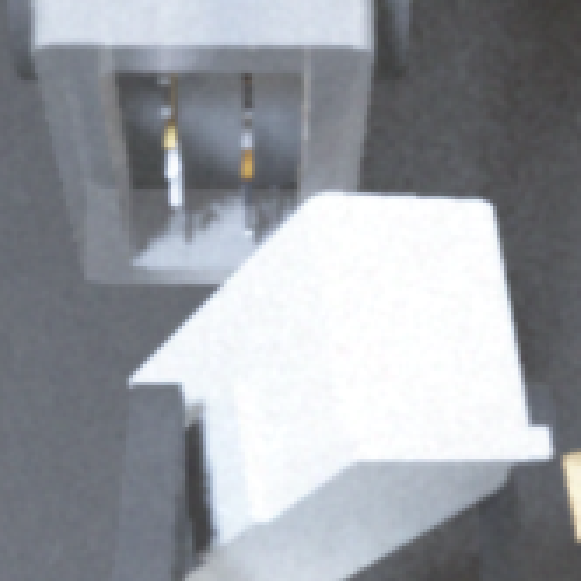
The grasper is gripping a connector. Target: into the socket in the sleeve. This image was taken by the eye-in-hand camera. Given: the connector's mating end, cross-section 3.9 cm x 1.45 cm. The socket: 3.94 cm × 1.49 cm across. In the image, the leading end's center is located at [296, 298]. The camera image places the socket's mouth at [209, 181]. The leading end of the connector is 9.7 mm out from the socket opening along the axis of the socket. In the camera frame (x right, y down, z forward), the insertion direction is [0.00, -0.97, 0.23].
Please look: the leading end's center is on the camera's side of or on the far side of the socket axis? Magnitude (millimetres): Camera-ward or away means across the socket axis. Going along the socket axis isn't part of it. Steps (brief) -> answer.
Leading end at [296, 298], socket at [209, 181]
Gap along the axis ≈ 9.7 mm
Pushed straight in, it lands at [296, 181]
Its miss has a component of 0.8 px towards the camera
Scale that way ≈ 4.88 px/mm
Offset = 0.8 / 4.88 = 0.2 mm
Final answer: 0.2 mm to the camera's side

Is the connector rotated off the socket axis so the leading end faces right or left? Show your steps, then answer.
Leading end at [296, 298]
10 mm back along its center line: [313, 421]
If it were straight, that would be at [295, 423]
The difference has a component of 17.4 px right
At about 13.08 px/mm, that's 17.4 / 13.08 = 1.3 mm
Its rear end leans asin(1.3 / 10) = 7° that way, so its leading end points left
Final answer: left

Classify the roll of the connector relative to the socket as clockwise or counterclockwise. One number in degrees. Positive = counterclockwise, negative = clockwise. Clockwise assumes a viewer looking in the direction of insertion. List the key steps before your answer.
Across its leading end, its midline runs from [209, 296] to [379, 300]
Matched to the socket, that would run from [203, 310] to [388, 287]
So it's rolled about 23° clockwise
Final answer: -23

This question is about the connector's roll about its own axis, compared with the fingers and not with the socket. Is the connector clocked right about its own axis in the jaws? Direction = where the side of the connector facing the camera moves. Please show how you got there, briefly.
Across its leading end, its midline runs from [209, 296] to [379, 300]
Square in the fingers, that would run from [203, 310] to [388, 287]
So it's rolled about 23° right
Final answer: yes
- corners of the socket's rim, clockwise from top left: [96, 71], [311, 73], [298, 267], [129, 266]
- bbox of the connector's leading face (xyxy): [125, 191, 499, 382]
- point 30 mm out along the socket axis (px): [205, 554]
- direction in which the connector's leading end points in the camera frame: [-0.13, -0.96, 0.24]
